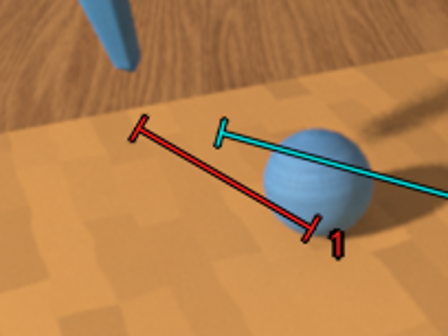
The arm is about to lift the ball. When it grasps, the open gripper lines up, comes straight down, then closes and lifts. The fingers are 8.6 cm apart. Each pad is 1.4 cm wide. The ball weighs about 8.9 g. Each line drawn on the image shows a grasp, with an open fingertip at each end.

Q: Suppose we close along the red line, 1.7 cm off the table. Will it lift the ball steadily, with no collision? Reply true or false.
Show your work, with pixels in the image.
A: Open fingertips: [138, 128] and [311, 228]
Way in: clear.
The fingers overlap it by 0.7 cm from their tips.
They only catch its edge, so the first finger pushes it aside.
Answer: false
